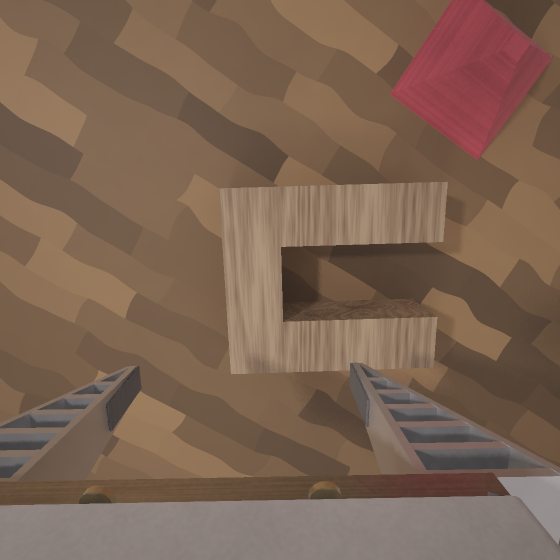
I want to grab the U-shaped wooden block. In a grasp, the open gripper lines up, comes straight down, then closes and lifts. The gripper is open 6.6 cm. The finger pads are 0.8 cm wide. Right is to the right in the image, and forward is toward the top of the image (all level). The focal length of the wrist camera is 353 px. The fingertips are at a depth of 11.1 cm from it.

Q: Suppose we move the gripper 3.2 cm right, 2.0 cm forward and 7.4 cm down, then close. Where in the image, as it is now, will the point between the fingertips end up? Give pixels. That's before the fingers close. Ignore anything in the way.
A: (318, 267)

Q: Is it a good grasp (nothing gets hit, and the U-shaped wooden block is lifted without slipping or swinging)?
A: No.

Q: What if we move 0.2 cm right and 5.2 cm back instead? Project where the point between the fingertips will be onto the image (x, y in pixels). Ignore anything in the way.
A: (254, 510)

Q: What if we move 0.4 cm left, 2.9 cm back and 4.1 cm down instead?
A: (245, 391)

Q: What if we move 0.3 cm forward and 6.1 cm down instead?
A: (255, 307)

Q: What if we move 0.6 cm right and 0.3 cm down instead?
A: (265, 371)

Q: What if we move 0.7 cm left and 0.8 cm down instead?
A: (226, 364)

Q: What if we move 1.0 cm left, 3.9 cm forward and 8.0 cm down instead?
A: (237, 228)

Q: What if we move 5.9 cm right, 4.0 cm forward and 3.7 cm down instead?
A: (400, 236)

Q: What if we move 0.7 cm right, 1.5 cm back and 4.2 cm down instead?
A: (270, 359)
